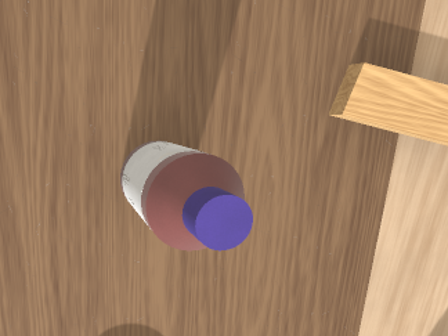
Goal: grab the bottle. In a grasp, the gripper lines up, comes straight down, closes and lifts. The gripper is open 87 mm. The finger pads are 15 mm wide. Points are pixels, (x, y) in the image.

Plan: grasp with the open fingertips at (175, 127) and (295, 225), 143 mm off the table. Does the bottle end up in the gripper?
No
